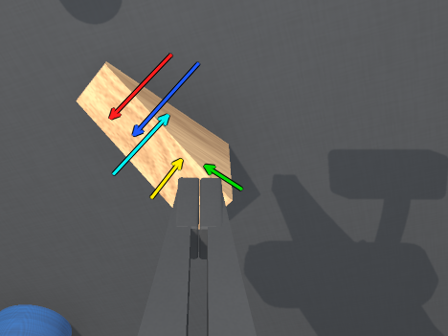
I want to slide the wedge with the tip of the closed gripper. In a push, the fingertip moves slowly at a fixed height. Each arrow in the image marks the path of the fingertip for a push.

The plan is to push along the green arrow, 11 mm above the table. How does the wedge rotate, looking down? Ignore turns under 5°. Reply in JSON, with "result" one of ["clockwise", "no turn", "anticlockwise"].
{"result": "no turn"}
